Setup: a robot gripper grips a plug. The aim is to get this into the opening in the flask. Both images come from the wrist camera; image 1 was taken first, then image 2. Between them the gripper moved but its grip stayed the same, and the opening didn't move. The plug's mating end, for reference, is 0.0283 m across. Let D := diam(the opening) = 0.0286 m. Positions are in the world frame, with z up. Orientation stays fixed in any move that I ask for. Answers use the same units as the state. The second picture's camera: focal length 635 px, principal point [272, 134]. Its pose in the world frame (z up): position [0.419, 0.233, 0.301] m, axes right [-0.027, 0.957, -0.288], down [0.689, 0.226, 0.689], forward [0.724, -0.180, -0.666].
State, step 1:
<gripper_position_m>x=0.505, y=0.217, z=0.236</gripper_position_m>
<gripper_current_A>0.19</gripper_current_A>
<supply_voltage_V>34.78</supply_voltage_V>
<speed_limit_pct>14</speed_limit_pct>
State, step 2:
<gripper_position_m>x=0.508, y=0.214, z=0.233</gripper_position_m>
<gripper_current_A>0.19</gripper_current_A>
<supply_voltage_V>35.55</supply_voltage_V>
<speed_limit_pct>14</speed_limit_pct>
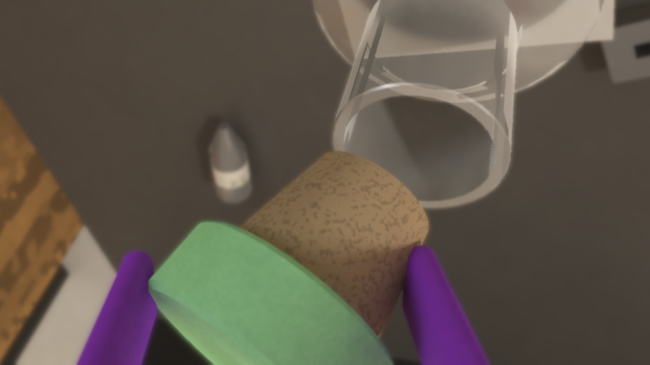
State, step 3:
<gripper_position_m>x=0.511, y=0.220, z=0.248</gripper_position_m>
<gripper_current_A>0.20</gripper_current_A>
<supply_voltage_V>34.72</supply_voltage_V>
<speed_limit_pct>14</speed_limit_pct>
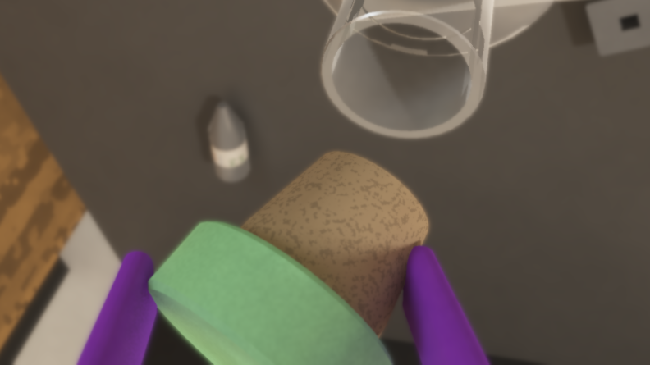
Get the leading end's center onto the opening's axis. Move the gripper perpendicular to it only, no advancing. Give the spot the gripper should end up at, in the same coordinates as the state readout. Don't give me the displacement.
x=0.510, y=0.220, z=0.248

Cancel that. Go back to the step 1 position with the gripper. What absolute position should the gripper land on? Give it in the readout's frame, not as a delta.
x=0.505, y=0.217, z=0.236

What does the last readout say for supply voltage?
34.72 V
